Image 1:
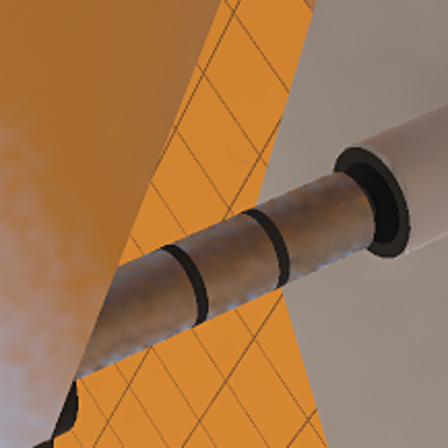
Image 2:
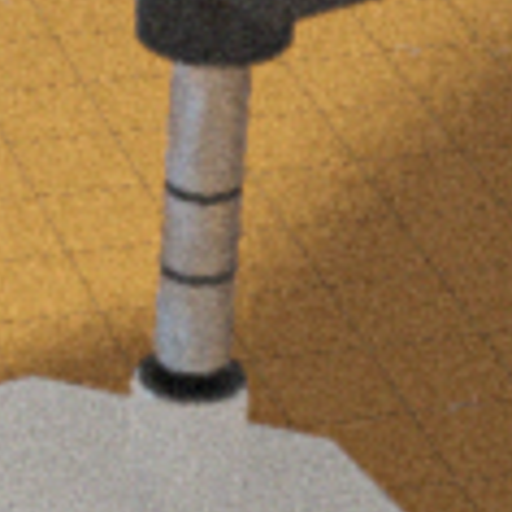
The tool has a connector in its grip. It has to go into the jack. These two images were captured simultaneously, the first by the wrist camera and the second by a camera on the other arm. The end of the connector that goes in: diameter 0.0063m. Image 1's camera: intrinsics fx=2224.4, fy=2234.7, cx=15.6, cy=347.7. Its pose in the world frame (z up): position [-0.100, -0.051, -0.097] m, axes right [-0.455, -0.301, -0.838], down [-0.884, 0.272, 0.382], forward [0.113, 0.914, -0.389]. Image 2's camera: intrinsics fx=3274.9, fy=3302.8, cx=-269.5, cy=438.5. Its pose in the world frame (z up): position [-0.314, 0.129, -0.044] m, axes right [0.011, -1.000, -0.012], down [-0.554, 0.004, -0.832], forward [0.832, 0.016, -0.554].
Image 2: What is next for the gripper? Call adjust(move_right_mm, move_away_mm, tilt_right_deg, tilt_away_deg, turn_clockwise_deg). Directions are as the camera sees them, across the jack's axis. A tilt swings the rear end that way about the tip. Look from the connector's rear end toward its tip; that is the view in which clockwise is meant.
adjust(0.0, -0.2, 0, -1, 0)
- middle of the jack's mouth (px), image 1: x=371, y=203
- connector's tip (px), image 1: x=357, y=206
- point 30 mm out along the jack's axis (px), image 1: x=48, y=351
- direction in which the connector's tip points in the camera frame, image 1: [0.84, -0.37, 0.38]
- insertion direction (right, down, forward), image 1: [0.84, -0.38, 0.39]
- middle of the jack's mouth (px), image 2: x=191, y=375
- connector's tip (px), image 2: x=191, y=361
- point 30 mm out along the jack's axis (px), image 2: x=216, y=49
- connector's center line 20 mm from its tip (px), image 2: x=206, y=146
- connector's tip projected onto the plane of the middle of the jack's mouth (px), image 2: x=190, y=374
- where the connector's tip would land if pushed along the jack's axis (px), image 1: x=369, y=200

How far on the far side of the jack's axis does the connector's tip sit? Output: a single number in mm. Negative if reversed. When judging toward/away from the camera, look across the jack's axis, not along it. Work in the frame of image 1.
0.0

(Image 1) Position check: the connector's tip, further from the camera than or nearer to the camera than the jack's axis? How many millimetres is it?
0.0 mm
